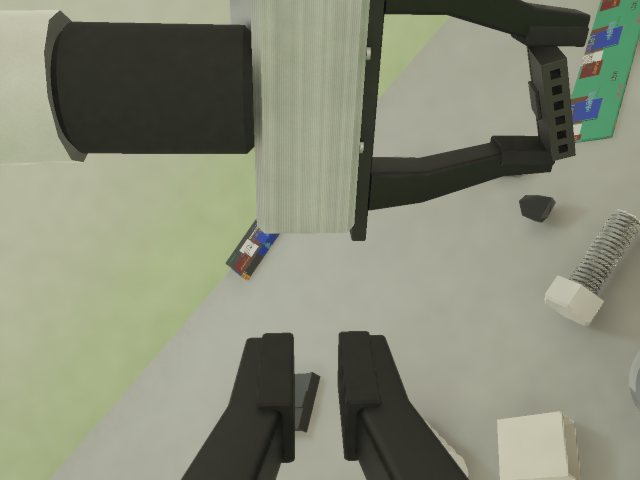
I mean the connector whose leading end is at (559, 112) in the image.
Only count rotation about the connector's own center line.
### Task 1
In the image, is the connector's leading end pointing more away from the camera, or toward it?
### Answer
toward
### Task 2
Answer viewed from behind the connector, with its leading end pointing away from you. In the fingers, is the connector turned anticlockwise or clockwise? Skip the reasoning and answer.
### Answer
clockwise
